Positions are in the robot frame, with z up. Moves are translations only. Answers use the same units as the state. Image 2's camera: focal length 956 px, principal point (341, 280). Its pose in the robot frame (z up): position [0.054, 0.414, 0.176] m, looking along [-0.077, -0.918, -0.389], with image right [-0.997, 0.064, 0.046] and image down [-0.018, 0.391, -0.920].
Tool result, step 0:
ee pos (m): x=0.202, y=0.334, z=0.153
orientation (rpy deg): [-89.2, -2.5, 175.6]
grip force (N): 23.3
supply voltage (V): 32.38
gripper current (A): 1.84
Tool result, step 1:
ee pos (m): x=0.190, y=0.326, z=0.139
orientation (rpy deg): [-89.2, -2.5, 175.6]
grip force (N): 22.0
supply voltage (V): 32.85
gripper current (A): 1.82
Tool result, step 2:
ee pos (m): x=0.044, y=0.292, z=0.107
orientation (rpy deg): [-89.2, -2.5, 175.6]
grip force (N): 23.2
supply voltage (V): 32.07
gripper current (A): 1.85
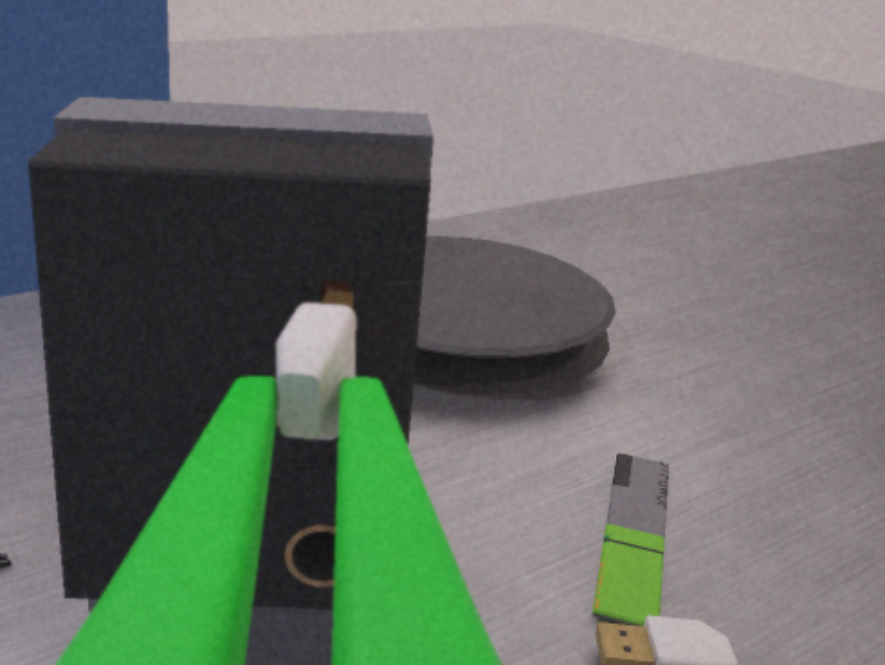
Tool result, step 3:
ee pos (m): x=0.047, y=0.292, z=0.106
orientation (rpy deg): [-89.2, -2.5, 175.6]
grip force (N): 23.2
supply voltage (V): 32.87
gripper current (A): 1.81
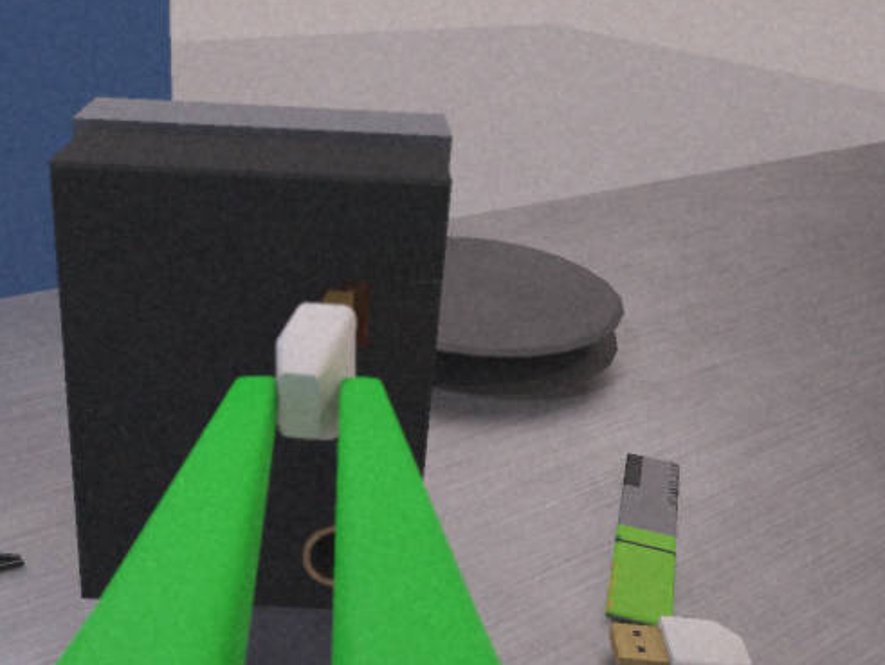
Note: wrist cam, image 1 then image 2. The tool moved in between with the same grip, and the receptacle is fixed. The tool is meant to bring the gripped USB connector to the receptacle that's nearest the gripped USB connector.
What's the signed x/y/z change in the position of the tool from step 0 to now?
x=-0.155, y=-0.042, z=-0.047
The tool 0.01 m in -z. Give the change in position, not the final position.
x=0.000, y=0.000, z=-0.010
